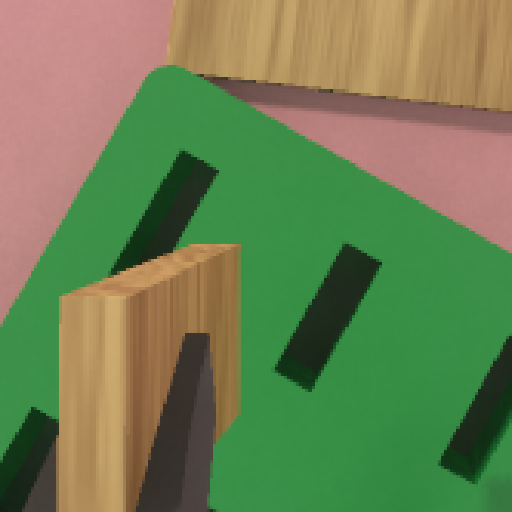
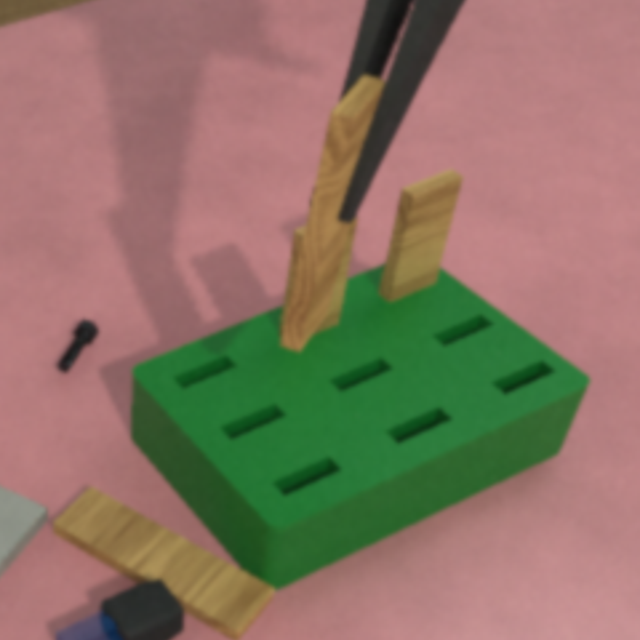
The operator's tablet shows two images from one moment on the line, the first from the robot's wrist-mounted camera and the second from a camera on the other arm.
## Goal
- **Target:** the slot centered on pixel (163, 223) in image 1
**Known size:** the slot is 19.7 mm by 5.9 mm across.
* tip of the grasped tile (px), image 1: (216, 329)
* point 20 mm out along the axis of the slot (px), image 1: (143, 225)
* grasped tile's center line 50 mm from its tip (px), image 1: (132, 394)
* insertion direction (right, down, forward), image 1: [-0.04, 0.09, 0.99]
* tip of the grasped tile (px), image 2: (304, 328)
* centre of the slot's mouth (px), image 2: (307, 476)
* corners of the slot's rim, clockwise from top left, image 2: (271, 482), (329, 456), (342, 469), (284, 496)
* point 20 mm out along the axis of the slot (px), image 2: (316, 425)
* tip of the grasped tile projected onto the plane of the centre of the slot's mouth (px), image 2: (286, 437)
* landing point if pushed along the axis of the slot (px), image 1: (245, 307)
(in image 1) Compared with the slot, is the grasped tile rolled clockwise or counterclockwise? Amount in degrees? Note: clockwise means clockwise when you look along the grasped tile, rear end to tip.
counterclockwise, 29°
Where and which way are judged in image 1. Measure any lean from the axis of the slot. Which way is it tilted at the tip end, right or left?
right
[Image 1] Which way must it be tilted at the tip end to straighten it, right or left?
left
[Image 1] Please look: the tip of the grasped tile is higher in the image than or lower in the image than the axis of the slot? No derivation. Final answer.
lower
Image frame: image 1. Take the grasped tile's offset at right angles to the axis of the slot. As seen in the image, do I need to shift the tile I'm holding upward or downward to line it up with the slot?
upward
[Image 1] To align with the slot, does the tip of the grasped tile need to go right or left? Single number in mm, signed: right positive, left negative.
-11.1
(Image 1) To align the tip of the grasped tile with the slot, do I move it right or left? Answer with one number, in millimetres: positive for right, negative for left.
-11.1
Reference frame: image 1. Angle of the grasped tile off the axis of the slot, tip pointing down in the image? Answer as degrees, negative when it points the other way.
-2
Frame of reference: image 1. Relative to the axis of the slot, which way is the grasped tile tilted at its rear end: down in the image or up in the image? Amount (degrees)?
down, 2°
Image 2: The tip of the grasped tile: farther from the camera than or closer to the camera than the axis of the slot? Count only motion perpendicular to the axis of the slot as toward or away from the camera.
farther
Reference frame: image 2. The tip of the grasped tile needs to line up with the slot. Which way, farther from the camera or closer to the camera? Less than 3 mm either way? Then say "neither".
closer
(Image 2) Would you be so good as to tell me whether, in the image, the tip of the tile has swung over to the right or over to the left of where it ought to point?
It has swung 3° over to the left.
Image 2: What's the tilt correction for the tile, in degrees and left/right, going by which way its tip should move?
3° right
